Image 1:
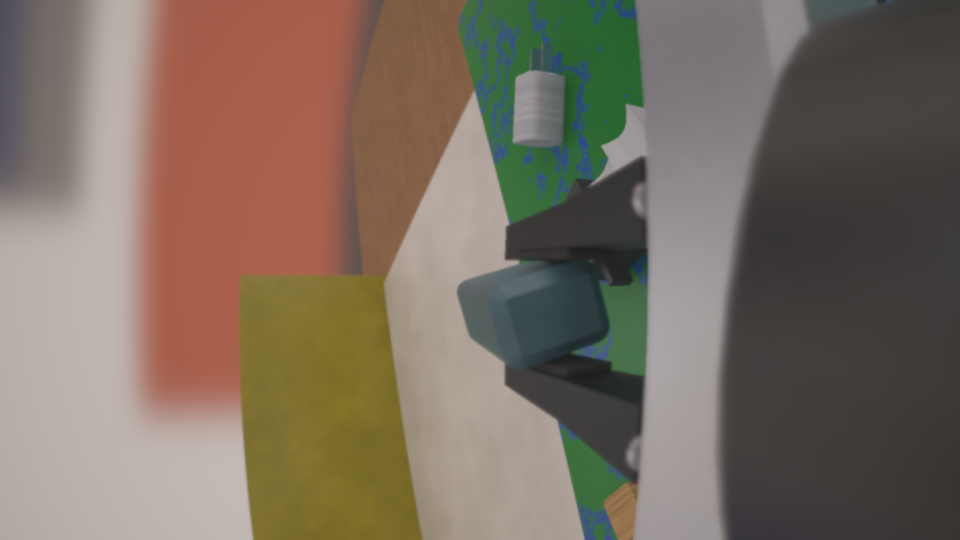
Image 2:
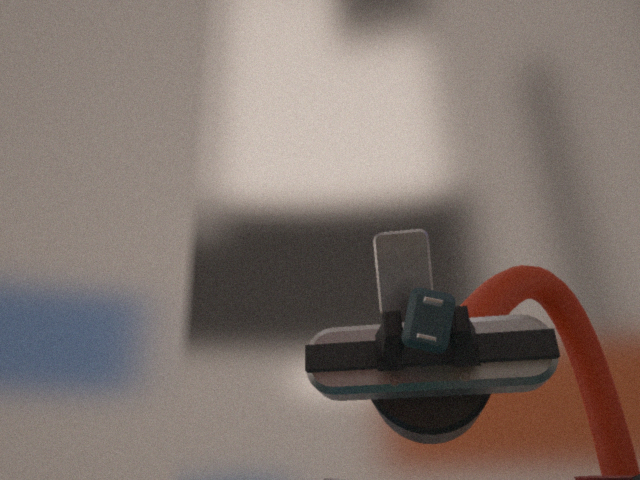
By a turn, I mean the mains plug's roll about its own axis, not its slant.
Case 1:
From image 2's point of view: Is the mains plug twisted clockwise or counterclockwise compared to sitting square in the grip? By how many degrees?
17° clockwise
